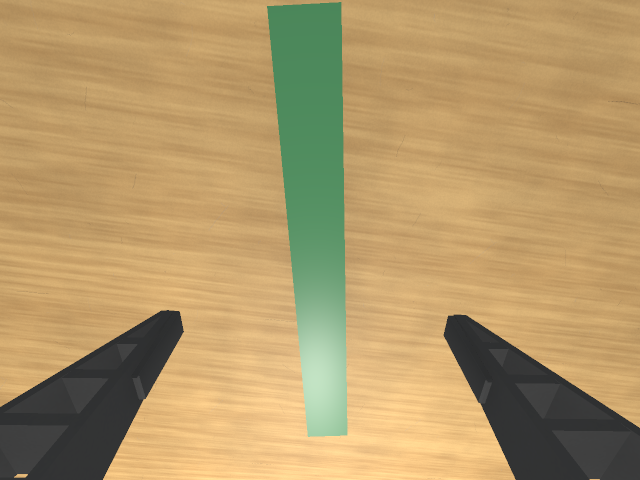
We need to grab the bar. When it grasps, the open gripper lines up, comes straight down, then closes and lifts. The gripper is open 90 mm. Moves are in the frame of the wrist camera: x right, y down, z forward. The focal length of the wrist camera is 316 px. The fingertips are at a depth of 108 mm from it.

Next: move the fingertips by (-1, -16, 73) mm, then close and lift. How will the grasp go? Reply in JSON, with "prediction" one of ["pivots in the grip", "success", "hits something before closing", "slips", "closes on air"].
{"prediction": "success"}

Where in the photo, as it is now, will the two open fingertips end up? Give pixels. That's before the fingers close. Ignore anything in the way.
(236, 260) and (393, 262)
